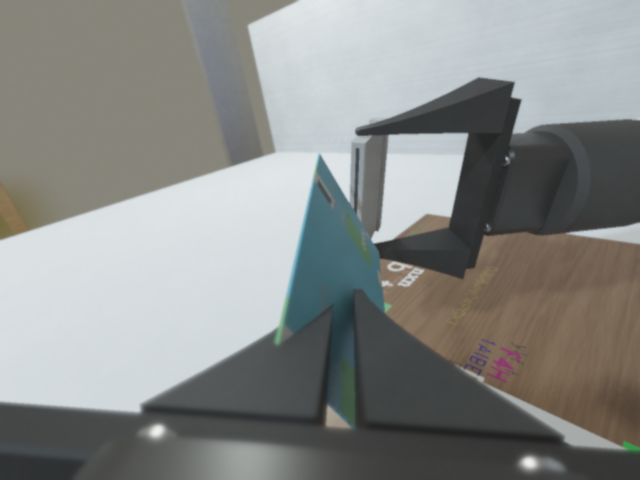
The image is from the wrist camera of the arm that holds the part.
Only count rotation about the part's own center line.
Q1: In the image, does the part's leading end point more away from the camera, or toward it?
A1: away
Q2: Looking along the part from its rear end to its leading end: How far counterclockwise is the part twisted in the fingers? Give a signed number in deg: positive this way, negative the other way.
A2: +28.9
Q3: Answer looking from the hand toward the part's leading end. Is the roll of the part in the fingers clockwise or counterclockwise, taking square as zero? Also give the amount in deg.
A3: counterclockwise, 28.9 deg
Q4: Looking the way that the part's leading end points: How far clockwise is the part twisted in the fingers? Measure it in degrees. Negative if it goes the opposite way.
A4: -28.9
